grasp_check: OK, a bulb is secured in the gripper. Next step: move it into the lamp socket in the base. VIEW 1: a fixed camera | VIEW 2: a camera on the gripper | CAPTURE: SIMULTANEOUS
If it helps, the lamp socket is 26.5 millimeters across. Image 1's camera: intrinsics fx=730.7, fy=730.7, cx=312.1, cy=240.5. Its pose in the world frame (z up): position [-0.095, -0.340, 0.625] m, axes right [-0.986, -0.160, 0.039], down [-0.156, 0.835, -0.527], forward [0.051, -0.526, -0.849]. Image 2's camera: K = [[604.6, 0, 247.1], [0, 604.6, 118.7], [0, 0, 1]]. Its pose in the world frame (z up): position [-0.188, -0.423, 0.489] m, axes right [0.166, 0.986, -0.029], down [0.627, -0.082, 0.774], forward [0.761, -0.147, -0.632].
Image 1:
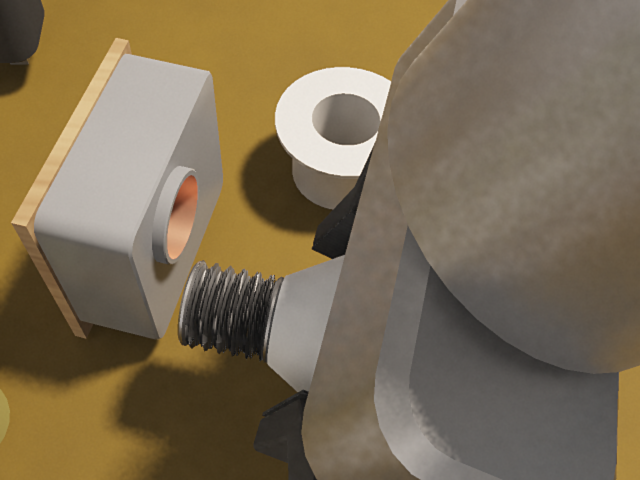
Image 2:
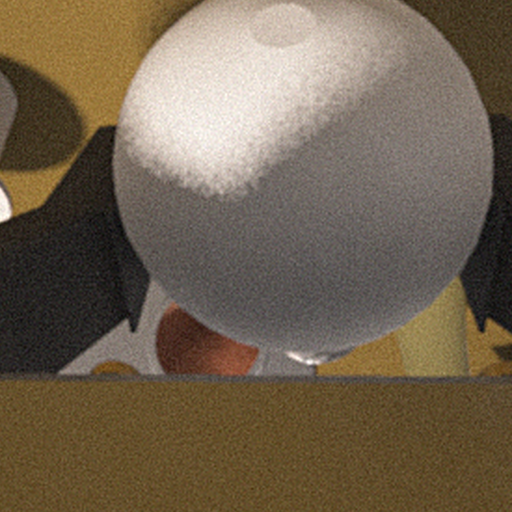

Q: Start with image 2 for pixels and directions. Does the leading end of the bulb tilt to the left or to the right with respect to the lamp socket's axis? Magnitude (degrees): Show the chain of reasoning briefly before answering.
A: Leading end at (315, 309)
50 mm back along its center line: (301, 191)
If it were straight, that would be at (316, 192)
The difference has a component of 14.3 px to the left
At about 5.96 px/mm, that's 14.3 / 5.96 = 2.4 mm
Its rear end leans asin(2.4 / 50) = 3° that way, so its leading end points to the right
Answer: 3° right
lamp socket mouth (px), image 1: (183, 217)
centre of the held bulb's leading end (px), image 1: (190, 302)
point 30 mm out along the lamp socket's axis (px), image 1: (277, 239)
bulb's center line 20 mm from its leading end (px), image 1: (257, 316)
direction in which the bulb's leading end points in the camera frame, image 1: [-0.98, -0.19, 0.07]
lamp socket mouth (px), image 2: (208, 336)
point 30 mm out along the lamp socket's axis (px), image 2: (189, 284)
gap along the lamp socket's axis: 11.1 mm
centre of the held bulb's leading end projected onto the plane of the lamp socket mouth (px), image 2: (315, 326)
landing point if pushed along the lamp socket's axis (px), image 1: (153, 293)
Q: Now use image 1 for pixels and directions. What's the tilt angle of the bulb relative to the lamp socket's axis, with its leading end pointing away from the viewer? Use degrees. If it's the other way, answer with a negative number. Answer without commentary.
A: -2
